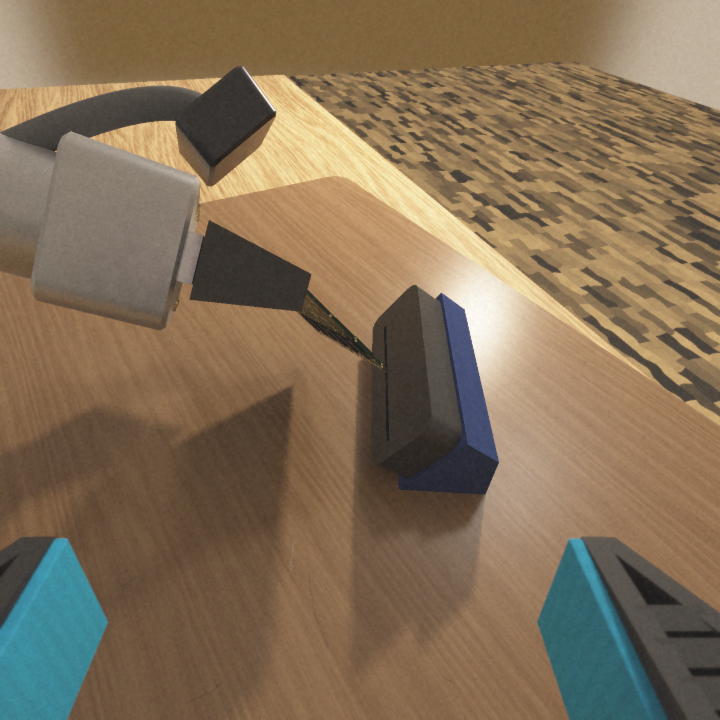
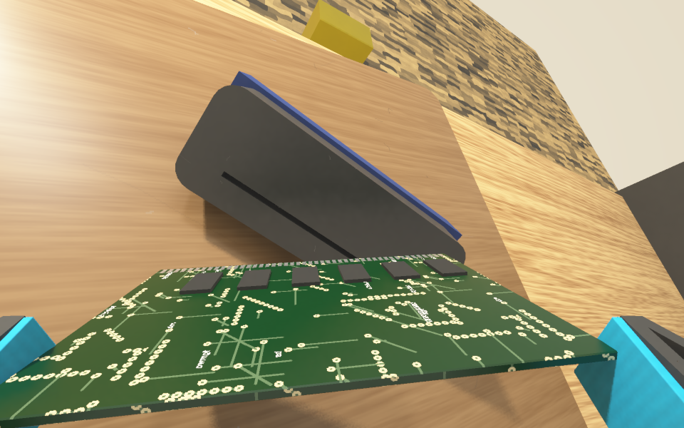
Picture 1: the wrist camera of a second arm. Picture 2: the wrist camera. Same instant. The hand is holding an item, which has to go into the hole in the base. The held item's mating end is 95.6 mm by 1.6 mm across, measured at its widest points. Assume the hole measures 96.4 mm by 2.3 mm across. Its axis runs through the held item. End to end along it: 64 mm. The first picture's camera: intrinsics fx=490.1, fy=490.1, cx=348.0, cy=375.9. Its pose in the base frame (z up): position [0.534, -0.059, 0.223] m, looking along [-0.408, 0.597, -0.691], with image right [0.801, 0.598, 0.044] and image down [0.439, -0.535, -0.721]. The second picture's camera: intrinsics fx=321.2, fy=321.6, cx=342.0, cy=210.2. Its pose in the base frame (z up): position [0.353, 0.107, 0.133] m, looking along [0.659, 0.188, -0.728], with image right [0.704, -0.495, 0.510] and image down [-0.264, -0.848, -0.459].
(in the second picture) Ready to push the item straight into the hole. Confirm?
No. Swing the item's back end 5 degrees left and 12 degrees away from the camera, pivoting on its leading end. Twist it 36 degrees clockwise, as seen from its back end. Shift the item 4 mm right and 2 mm away from the camera. Then slide it straight in.
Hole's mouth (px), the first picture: (386, 377)
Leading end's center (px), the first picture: (349, 349)
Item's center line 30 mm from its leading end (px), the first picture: (314, 315)
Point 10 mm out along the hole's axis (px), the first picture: (373, 369)
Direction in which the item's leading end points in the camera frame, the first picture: [0.64, 0.59, 0.48]
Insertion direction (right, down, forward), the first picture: [0.80, 0.46, 0.39]
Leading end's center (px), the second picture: (310, 263)
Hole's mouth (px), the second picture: (323, 238)
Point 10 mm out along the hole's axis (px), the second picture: (322, 248)
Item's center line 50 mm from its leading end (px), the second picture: (321, 337)
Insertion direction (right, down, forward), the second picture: [-0.04, -0.31, 0.95]
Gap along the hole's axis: 27 mm
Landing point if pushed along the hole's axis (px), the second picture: (314, 232)
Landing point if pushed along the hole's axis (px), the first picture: (386, 371)
